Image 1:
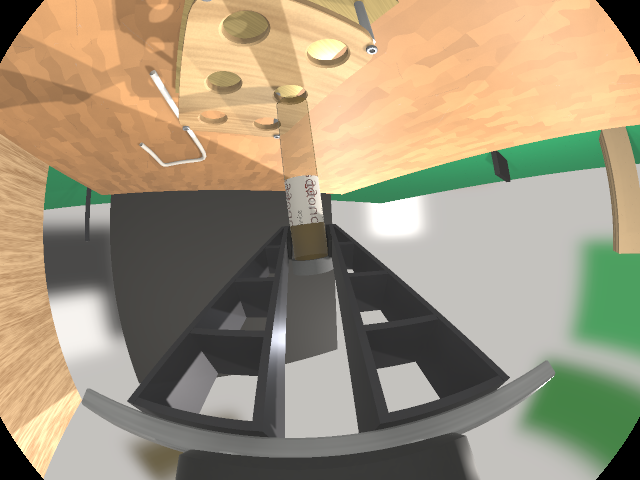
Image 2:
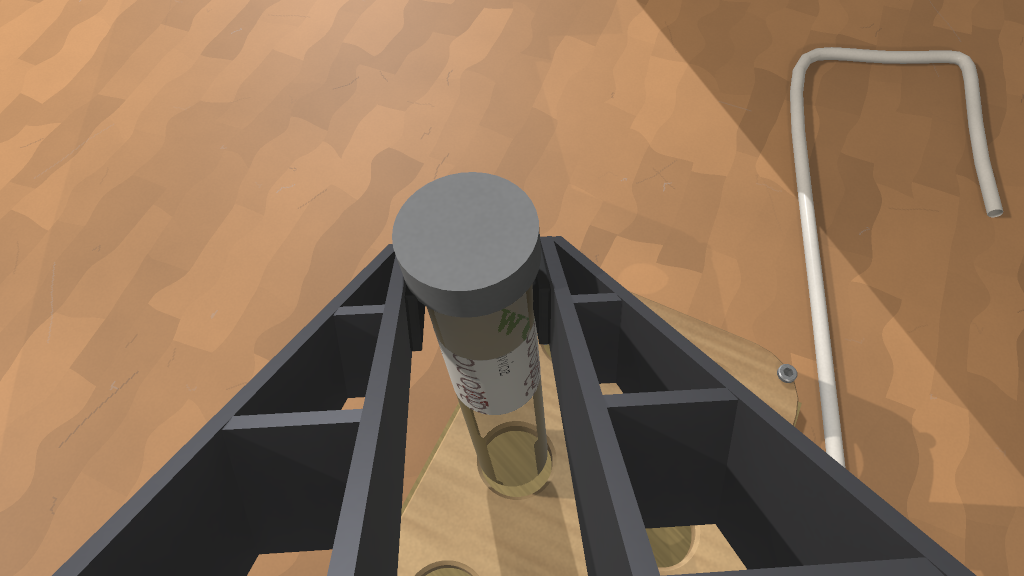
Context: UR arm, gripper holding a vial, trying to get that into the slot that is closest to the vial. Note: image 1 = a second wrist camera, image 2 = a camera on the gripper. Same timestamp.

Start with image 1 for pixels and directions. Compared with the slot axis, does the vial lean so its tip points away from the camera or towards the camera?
towards
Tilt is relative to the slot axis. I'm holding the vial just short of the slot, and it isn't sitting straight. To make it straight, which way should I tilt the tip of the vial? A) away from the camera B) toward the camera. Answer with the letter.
A
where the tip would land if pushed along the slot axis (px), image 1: (291, 95)
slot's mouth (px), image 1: (289, 95)
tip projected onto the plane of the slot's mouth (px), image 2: (512, 459)
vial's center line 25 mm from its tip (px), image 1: (296, 143)
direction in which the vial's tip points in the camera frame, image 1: [-0.13, -0.99, -0.07]
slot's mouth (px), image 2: (516, 459)
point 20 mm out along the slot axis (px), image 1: (290, 125)
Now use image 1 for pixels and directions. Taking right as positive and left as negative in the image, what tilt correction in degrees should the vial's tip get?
5°
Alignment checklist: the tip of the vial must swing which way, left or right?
right
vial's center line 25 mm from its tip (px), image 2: (504, 413)
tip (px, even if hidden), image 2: (513, 453)
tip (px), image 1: (291, 102)
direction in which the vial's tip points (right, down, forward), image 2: [0.07, 0.53, 0.84]
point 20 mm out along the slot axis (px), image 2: (518, 433)
